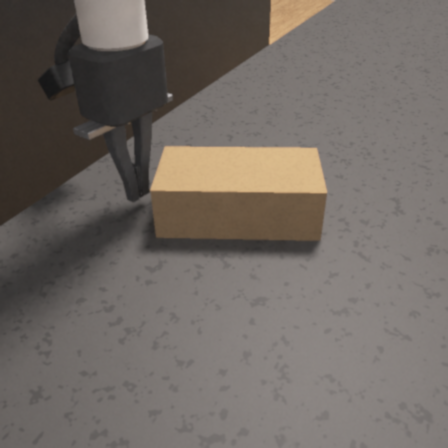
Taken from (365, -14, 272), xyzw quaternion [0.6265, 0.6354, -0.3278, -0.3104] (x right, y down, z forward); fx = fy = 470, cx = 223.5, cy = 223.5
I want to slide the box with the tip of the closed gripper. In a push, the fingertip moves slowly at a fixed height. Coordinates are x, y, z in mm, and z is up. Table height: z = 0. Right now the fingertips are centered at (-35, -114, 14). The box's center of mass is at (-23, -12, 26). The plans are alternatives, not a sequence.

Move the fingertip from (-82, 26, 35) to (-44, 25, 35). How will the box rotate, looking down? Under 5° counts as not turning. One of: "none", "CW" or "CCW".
CW

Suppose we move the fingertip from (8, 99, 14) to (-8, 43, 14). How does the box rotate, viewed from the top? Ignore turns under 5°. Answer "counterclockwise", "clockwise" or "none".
none

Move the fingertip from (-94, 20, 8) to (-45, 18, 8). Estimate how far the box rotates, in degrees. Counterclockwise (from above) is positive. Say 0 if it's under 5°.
-19

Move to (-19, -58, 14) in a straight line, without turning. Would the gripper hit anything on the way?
Yes

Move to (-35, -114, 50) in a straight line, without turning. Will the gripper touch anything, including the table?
No

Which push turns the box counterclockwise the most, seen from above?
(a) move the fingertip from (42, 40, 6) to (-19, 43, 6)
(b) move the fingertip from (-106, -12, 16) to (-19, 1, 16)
(a)

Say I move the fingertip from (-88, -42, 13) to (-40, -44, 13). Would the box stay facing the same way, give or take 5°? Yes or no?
No

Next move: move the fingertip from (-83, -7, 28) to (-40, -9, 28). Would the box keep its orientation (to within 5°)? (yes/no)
yes

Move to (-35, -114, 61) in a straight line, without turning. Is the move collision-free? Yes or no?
Yes

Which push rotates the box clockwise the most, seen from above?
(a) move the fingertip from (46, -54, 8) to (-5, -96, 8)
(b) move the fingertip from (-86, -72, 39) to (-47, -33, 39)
(a)
